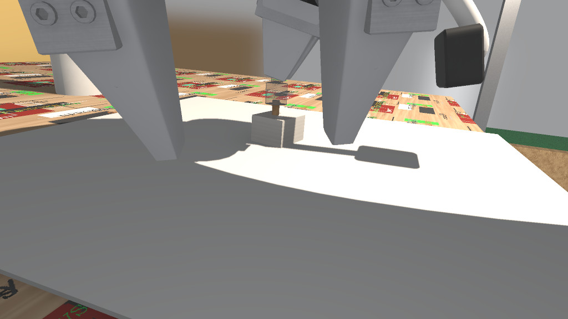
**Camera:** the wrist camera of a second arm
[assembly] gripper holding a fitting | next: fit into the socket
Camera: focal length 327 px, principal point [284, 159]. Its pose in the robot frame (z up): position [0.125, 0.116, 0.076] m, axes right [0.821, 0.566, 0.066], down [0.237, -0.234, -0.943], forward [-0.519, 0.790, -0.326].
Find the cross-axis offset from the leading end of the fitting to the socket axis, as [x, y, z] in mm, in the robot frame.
[4.5, -0.4, 0.0]

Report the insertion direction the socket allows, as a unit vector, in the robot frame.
[0.00, 0.00, -1.00]

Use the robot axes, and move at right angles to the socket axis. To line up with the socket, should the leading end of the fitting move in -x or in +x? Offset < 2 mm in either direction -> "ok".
+x

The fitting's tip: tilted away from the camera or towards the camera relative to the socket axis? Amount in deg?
Hard to tell from this view: probably between 20.0 degrees towards and 13.0 degrees away. A closer look or another angle would help.

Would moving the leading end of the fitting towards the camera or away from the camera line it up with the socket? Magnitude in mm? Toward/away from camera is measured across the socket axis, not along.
Unclear from this view: somewhere between 5.0 mm towards and 11.0 mm away. A closer look or another angle would help.

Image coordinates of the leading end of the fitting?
[275, 114]

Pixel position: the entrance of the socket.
[279, 117]

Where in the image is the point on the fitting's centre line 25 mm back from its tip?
[276, 83]

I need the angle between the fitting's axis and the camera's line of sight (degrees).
81.3 degrees

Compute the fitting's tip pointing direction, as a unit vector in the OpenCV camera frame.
[-0.06, 0.96, 0.28]

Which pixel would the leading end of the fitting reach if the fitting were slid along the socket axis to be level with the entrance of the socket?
[275, 116]

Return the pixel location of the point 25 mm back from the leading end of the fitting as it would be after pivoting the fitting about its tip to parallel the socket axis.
[277, 83]
